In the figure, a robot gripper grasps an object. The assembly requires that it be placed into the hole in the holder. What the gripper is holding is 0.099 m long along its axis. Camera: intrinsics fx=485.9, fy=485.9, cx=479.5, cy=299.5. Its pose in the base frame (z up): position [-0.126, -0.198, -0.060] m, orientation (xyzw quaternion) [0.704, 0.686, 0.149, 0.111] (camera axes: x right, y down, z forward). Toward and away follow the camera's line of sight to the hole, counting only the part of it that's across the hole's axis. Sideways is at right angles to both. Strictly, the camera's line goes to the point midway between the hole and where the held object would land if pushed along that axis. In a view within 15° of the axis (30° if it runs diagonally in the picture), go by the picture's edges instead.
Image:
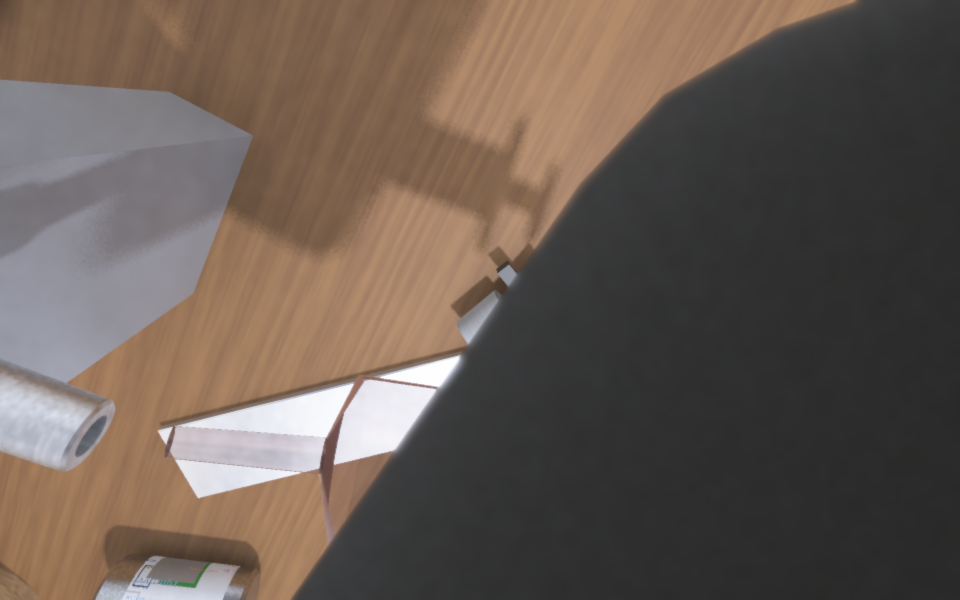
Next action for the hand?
Swing the object's tail end 15.3° toward the bottom of the picture, pivoting on its leading end. Move the object 2.3 mm toward the bottom of the picture and 3.3 mm away from the viewer. Then slide it straight in.
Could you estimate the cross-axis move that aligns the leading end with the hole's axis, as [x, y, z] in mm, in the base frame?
[3.4, -2.0, -0.6]
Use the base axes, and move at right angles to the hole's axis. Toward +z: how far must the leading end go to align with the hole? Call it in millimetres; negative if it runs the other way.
-0.6
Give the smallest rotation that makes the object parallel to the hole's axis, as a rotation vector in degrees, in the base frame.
[9, -5, -11]
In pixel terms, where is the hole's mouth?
[91, 435]
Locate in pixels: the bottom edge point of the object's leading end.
[165, 458]
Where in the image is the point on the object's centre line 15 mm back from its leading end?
[295, 453]
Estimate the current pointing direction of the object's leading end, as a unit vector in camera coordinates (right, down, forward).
[-0.92, -0.20, -0.34]
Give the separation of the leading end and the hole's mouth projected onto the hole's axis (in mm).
8.8 mm
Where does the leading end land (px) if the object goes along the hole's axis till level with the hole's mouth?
[96, 414]
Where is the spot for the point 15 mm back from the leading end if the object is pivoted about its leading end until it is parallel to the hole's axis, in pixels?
[285, 483]
